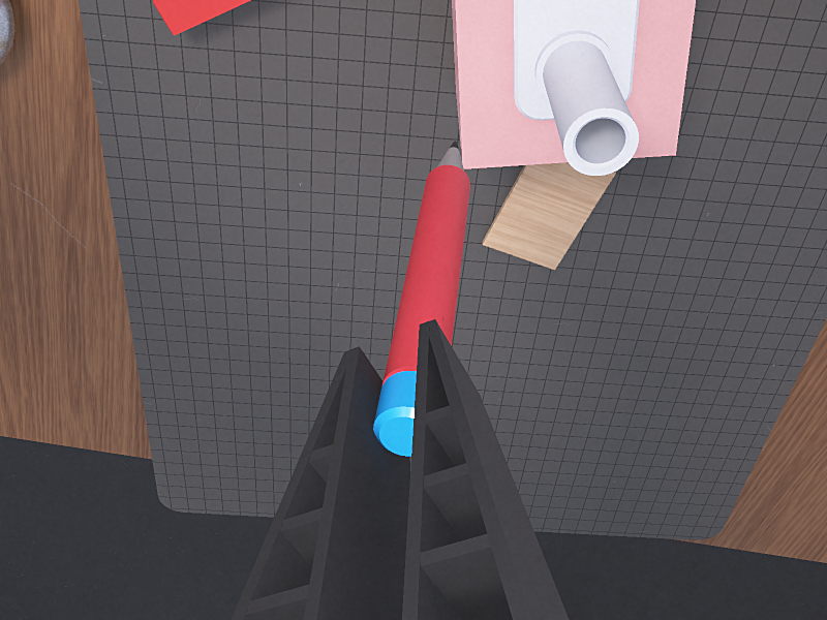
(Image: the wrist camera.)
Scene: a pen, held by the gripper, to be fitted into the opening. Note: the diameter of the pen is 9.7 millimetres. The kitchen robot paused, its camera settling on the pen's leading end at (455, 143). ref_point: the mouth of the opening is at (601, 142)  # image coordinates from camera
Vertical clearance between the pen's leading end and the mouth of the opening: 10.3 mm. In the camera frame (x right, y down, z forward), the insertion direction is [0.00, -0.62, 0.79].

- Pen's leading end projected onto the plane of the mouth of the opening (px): (453, 123)
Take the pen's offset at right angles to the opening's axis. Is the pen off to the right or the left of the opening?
It's off to the left.
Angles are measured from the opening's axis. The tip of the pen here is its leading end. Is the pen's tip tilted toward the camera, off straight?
No.
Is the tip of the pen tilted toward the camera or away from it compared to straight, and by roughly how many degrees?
Away from the camera, 4.0°
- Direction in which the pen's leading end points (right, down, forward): [0.11, -0.58, 0.80]
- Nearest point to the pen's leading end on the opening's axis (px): (608, 162)
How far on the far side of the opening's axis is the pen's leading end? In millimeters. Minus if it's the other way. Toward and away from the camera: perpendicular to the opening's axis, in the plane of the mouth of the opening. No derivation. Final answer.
-15
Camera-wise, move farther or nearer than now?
Farther
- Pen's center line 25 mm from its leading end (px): (446, 192)
